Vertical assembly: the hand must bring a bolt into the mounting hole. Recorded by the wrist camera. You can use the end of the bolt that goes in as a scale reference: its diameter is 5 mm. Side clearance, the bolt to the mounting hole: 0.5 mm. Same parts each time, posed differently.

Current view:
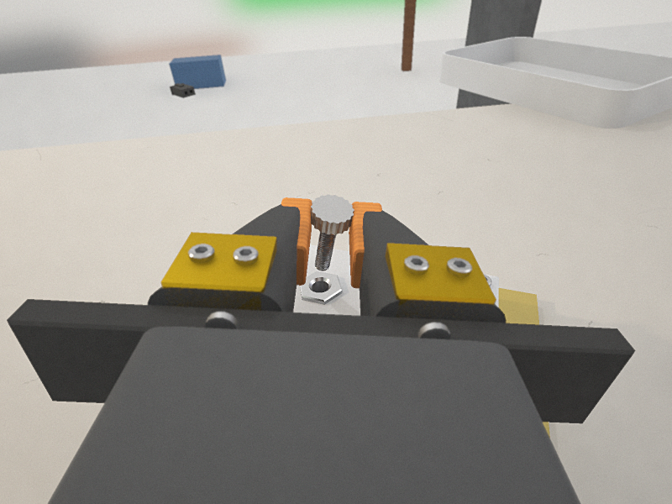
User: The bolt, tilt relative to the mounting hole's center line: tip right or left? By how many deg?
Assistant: Left, 10.2 degrees
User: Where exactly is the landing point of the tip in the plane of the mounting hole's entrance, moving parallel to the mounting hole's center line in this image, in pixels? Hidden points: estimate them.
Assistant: (323, 286)

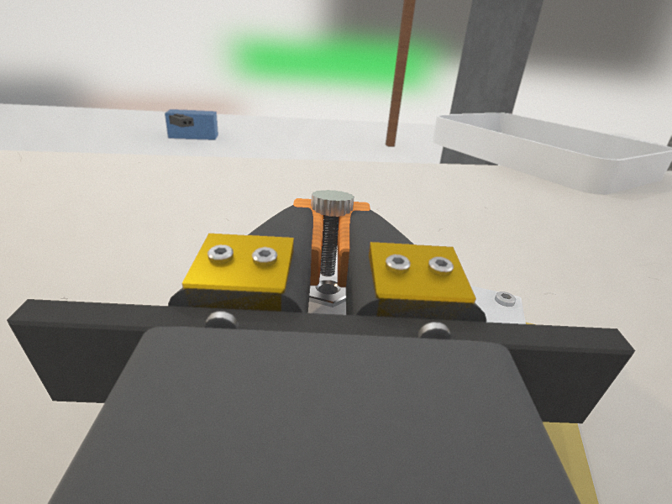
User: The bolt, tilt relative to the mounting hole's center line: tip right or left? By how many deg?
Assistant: Left, 0.3 degrees
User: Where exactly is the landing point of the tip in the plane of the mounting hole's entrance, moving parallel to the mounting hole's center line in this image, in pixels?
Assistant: (326, 280)

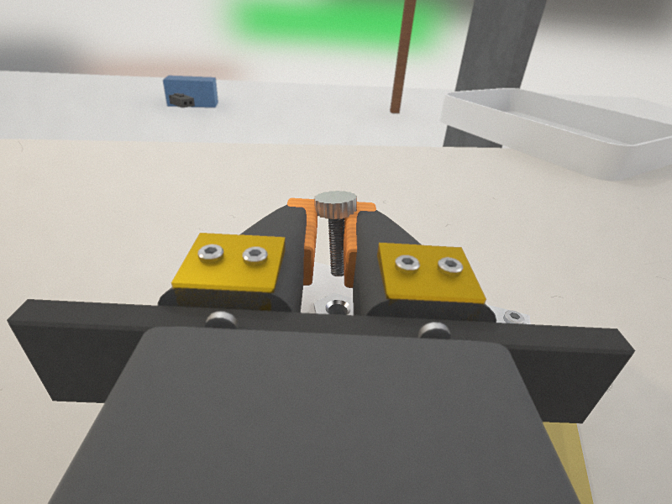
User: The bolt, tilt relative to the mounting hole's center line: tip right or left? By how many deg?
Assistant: Right, 6.4 degrees
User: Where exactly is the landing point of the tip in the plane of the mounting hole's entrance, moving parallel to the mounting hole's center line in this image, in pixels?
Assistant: (337, 292)

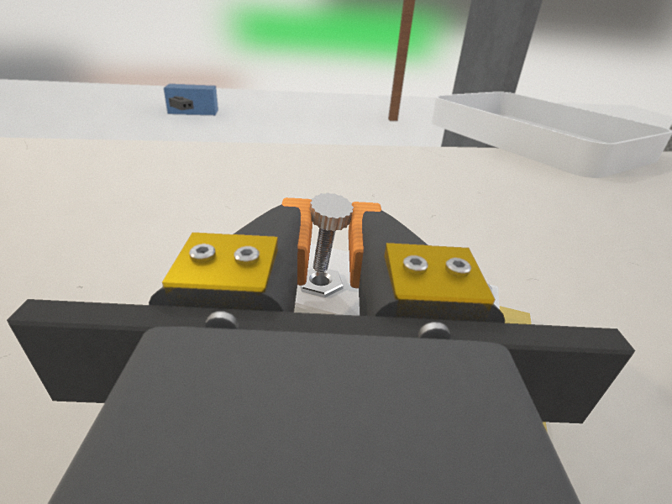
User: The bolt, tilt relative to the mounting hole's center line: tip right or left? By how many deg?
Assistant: Left, 5.7 degrees
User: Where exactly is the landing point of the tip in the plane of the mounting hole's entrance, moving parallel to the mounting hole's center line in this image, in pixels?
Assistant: (319, 281)

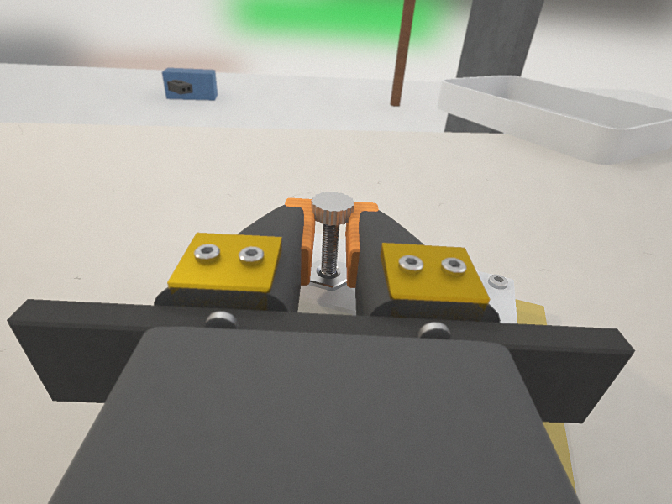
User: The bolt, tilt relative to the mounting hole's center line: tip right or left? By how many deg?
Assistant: 0.0 degrees
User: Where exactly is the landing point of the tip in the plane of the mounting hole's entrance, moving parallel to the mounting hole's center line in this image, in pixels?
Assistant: (328, 271)

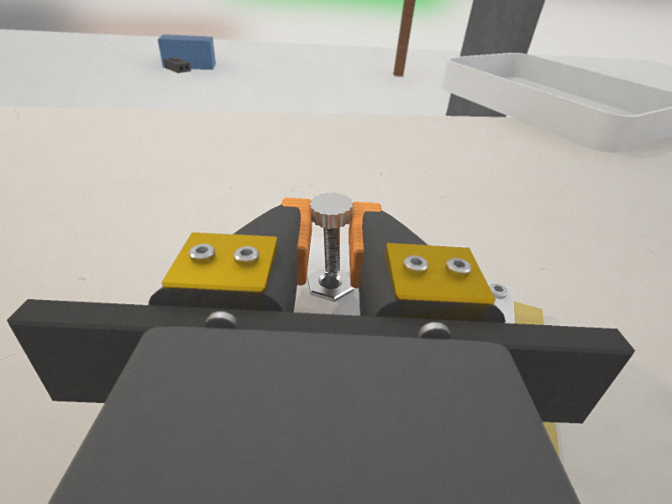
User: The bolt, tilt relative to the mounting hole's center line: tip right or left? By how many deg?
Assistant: Right, 4.0 degrees
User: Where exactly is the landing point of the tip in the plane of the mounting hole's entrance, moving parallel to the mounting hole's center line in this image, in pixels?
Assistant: (331, 276)

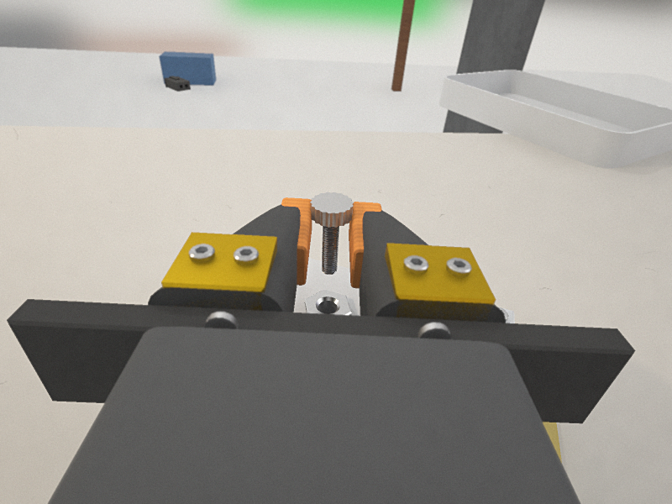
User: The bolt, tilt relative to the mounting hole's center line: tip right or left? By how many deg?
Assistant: Right, 1.1 degrees
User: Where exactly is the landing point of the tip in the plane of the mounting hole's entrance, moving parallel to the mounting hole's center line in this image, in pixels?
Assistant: (327, 289)

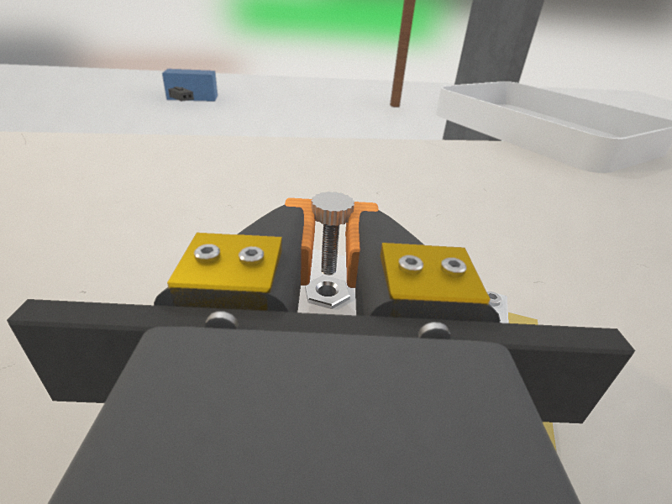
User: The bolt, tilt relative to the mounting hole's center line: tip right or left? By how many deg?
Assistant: 0.0 degrees
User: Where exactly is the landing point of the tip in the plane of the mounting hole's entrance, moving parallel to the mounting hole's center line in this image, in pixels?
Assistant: (327, 288)
